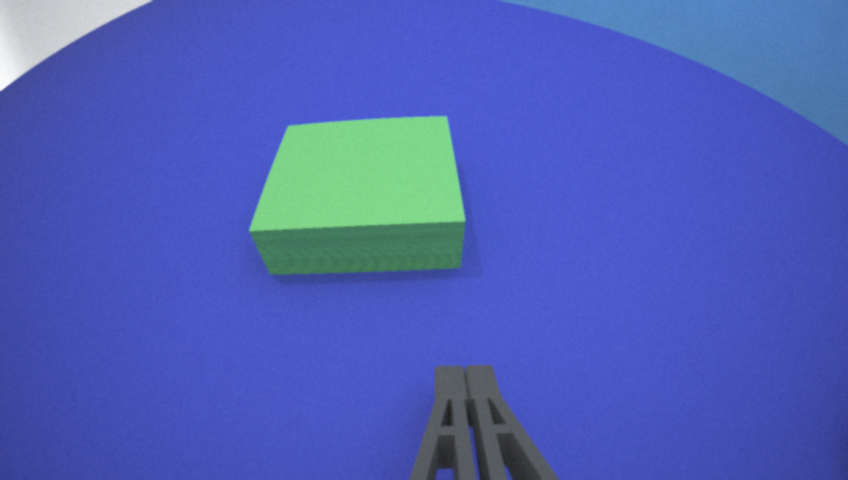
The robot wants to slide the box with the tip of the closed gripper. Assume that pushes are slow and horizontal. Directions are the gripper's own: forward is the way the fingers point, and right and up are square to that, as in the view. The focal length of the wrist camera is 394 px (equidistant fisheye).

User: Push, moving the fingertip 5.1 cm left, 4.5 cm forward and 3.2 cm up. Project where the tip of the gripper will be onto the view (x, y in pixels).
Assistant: (317, 237)

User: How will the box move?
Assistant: It slides, and turns clockwise by about 15° (seen from above).

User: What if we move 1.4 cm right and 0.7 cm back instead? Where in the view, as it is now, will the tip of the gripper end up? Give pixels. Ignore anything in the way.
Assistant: (515, 391)
